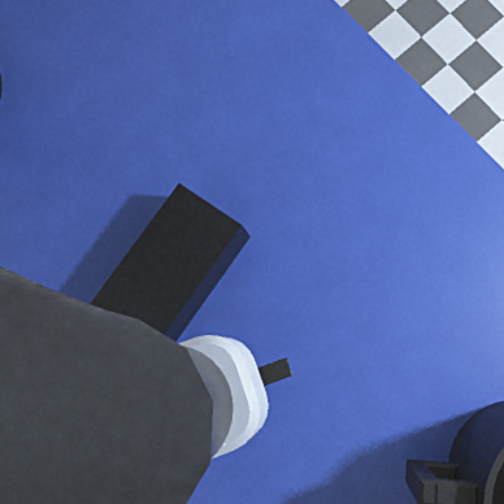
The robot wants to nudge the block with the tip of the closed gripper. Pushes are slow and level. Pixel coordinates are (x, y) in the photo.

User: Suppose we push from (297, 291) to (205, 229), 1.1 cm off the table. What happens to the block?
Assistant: It slides, and turns counterclockwise by about 40° (seen from above).
